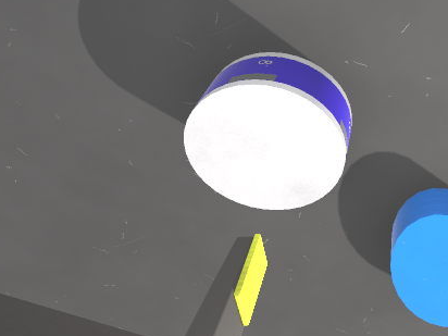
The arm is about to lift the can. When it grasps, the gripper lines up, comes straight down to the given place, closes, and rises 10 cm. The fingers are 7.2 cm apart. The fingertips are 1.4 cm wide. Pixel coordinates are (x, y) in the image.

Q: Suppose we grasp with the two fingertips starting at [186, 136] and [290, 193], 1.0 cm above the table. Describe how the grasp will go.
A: It slips out as the fingers close.
